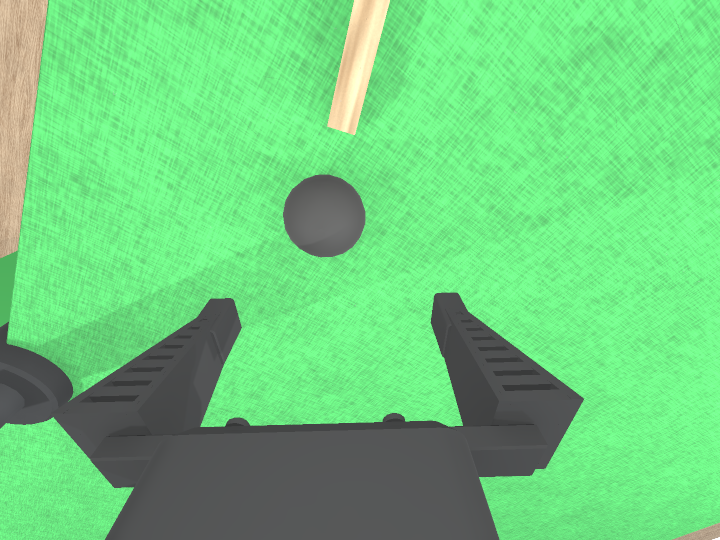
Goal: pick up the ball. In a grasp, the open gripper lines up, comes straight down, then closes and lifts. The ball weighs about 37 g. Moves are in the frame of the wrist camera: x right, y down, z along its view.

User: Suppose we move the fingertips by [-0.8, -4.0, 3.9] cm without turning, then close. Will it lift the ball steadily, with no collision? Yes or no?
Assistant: No

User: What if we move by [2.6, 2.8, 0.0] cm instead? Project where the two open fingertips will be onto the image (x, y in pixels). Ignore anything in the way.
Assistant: [300, 379] and [493, 373]

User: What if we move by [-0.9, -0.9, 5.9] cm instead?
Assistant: [262, 284] and [394, 281]

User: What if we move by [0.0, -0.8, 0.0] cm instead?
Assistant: [238, 294] and [432, 289]

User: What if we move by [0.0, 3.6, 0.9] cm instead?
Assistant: [246, 391] and [427, 386]
